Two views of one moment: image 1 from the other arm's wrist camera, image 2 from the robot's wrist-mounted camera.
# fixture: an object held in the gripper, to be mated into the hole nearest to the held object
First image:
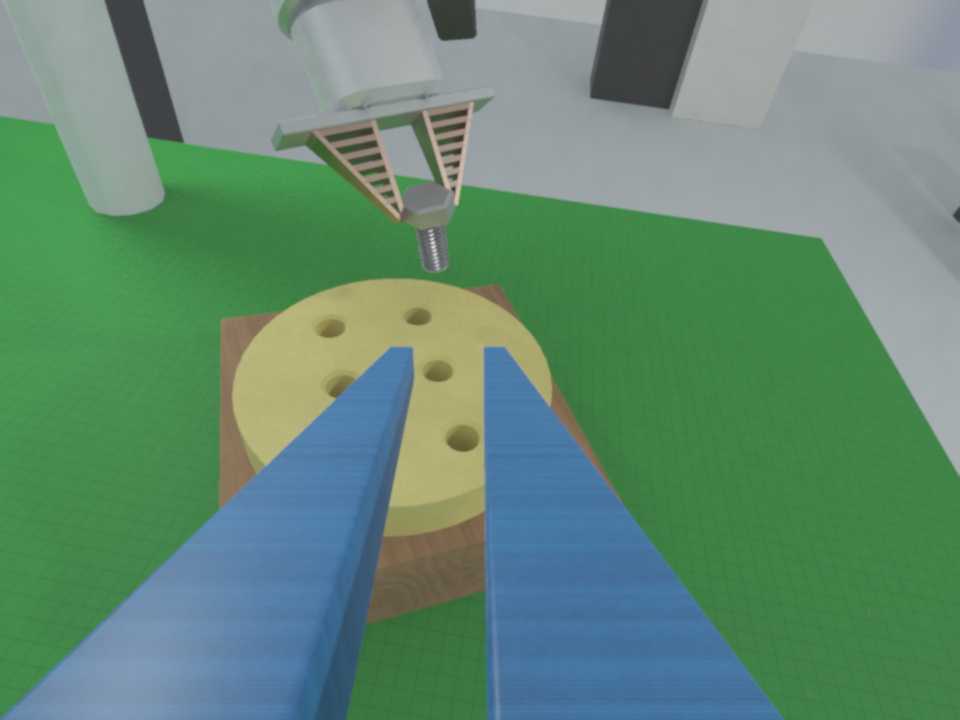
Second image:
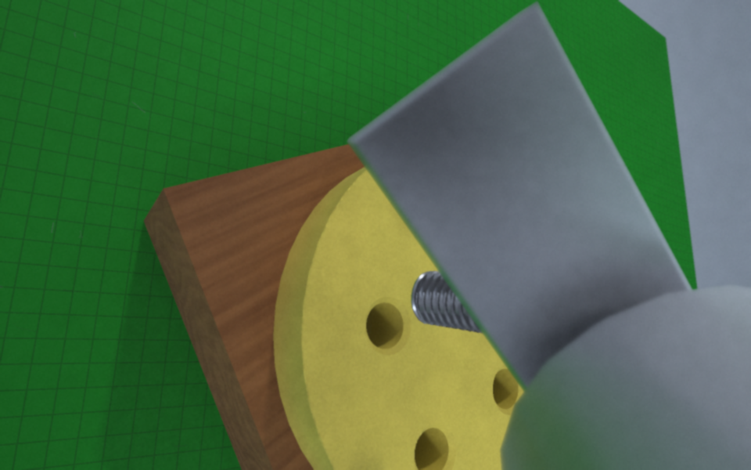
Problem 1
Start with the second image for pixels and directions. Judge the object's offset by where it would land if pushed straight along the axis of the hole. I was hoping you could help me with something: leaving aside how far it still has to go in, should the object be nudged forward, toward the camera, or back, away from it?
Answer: back
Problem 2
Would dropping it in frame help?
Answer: Yes
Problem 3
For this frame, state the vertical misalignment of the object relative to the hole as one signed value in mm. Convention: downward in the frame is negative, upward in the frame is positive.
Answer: +9 mm
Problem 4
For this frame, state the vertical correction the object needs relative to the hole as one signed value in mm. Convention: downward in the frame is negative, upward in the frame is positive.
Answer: -9 mm
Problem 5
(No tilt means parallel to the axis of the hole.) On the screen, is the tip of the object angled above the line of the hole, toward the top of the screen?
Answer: Yes
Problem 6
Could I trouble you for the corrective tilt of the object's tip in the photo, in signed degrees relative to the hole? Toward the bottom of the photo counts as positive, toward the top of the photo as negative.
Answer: +7°
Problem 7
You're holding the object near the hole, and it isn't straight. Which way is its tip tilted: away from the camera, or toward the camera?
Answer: toward
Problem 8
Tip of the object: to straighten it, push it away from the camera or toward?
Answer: Away
